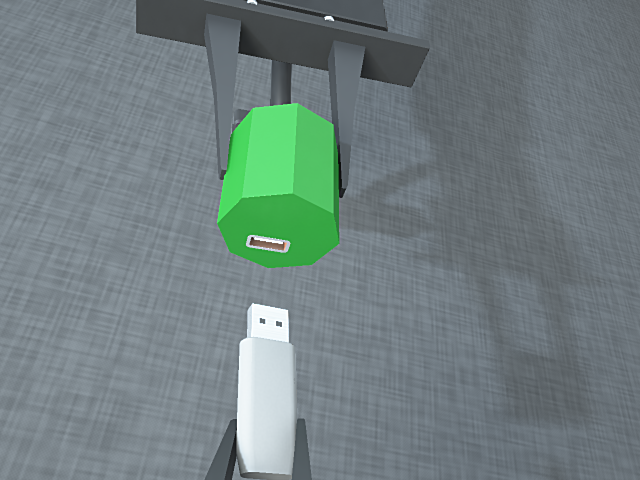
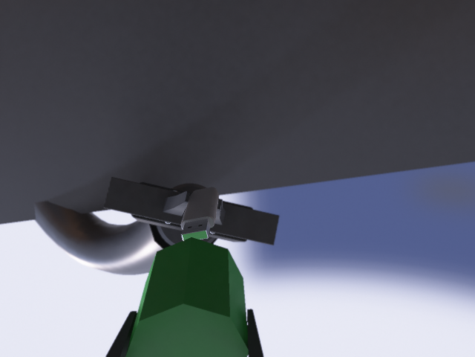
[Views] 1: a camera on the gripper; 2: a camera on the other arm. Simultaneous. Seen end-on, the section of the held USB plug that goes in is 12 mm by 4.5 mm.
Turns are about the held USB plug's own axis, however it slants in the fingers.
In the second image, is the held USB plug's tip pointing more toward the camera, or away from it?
toward

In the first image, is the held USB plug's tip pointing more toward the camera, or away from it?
away

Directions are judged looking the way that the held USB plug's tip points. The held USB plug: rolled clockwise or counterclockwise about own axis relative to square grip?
clockwise
